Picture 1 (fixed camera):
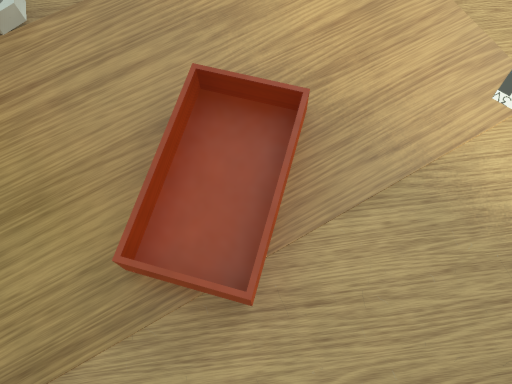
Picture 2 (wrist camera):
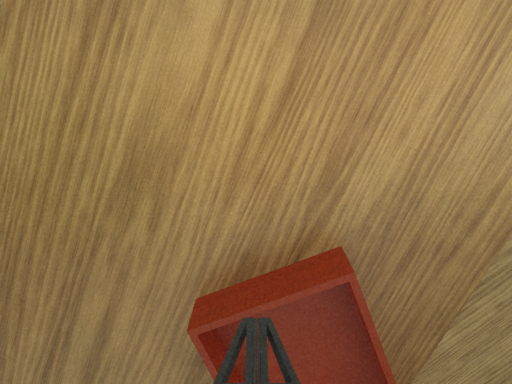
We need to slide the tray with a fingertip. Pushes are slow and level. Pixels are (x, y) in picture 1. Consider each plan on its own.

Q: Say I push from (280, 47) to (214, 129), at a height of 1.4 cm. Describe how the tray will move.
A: It slides, and turns counterclockwise by about 10° (seen from above).

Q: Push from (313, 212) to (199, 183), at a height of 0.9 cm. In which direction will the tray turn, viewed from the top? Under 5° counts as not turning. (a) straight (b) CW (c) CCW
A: b

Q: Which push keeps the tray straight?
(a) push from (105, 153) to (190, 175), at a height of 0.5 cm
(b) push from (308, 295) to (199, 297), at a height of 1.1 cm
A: (a)

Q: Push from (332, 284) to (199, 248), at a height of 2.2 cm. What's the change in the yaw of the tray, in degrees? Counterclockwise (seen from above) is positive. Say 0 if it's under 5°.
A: -23

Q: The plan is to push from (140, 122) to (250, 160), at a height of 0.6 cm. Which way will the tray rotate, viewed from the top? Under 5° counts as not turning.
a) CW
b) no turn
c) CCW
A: a

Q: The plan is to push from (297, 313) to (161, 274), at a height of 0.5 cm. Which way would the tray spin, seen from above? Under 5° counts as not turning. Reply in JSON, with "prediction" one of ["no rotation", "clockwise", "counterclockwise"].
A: {"prediction": "clockwise"}
